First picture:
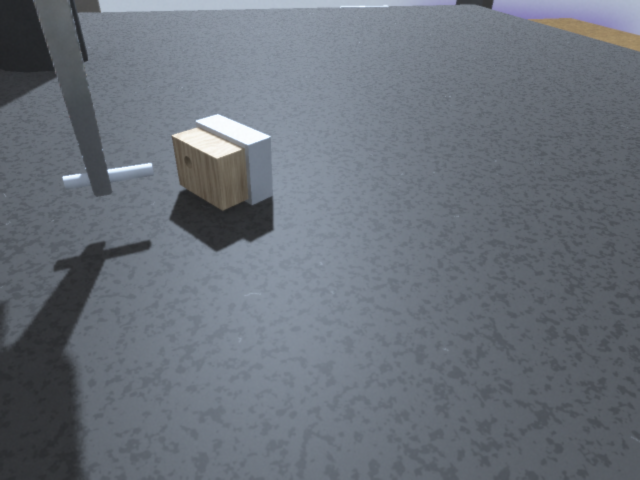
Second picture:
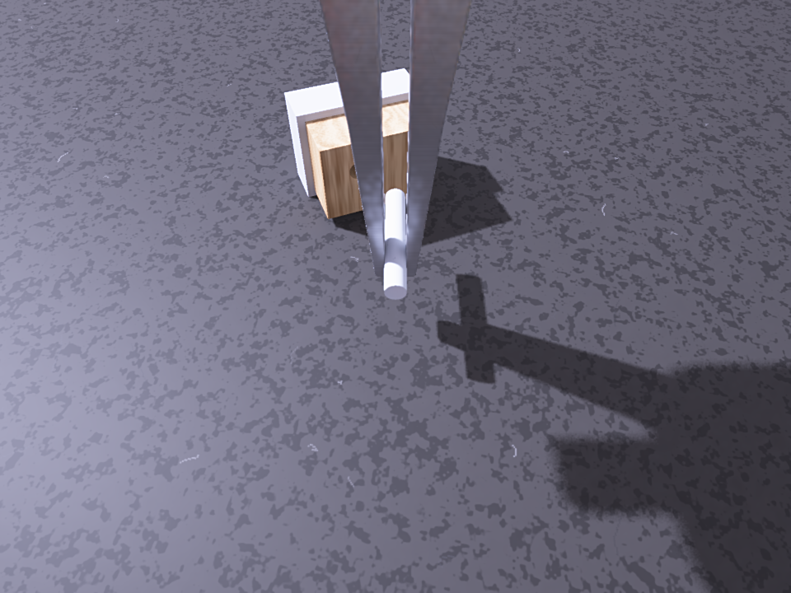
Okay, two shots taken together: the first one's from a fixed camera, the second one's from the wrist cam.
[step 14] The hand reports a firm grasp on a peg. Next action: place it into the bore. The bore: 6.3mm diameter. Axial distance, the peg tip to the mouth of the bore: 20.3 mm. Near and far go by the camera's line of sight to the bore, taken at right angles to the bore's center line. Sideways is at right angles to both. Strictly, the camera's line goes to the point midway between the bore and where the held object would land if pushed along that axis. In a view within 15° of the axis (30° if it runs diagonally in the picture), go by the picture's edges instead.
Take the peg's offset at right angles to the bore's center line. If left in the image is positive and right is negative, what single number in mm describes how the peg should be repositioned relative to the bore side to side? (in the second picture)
+5.4 mm
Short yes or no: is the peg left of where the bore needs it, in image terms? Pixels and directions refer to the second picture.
No
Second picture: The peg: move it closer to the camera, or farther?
Farther
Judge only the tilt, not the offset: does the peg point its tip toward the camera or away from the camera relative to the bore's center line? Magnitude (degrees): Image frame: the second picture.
9° away
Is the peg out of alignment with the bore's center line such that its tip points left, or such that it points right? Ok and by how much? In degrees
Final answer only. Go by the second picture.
20° right
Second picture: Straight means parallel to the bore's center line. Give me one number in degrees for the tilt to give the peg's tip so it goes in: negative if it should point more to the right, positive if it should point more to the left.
+20°
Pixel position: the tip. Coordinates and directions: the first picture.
(152, 169)
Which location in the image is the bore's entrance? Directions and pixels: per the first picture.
(188, 162)
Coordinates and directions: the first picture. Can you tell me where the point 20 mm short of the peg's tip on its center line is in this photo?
(103, 177)
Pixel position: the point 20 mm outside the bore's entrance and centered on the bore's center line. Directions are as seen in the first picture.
(150, 175)
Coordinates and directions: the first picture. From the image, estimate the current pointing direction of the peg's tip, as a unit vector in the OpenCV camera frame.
[0.90, -0.22, 0.38]
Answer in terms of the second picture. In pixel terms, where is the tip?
(395, 196)
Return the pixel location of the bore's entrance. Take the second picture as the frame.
(359, 170)
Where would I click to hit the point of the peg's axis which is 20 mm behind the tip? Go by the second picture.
(395, 247)
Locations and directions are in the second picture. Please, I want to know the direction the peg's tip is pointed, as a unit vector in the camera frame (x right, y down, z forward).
[0.00, -0.77, 0.63]
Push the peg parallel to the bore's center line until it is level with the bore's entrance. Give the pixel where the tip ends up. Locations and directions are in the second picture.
(370, 154)
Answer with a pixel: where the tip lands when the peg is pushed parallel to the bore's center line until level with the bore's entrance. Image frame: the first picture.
(191, 155)
